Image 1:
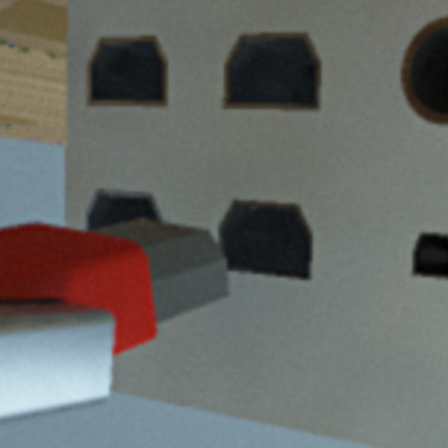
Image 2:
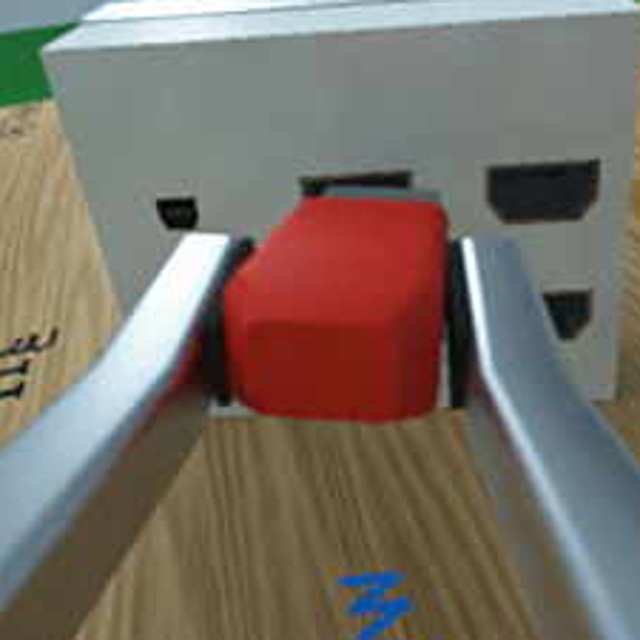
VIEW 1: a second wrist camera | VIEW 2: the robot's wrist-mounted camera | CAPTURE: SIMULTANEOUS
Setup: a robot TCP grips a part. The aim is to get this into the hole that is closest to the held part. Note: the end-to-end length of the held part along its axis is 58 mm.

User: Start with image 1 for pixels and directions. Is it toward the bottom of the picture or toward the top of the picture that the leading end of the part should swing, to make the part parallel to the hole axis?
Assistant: Down
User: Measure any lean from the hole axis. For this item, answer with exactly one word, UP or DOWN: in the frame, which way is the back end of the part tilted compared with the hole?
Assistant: DOWN
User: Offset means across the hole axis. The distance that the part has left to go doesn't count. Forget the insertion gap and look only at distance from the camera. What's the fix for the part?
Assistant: Move it toward the camera.
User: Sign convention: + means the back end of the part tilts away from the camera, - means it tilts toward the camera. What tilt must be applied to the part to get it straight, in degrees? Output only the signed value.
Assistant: +3
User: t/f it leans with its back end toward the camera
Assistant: true
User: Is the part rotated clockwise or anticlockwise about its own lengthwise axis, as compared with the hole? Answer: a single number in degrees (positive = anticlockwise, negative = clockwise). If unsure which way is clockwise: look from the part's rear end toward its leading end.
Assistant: -4
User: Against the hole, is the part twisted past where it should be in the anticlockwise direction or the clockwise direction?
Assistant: clockwise
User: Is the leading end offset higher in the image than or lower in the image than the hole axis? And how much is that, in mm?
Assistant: Lower, 3.9 mm
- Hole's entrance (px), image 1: (264, 238)
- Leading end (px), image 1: (180, 255)
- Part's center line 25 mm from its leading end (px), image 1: (51, 293)
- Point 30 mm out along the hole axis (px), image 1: (124, 230)
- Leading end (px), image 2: (384, 217)
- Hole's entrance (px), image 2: (358, 204)
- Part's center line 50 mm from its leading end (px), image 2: (335, 336)
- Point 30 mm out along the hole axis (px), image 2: (345, 289)
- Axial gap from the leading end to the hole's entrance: 13.7 mm
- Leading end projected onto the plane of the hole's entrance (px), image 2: (387, 184)
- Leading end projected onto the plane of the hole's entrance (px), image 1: (238, 256)
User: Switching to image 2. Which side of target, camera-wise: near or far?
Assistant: Near.
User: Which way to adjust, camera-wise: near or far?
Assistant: Far.
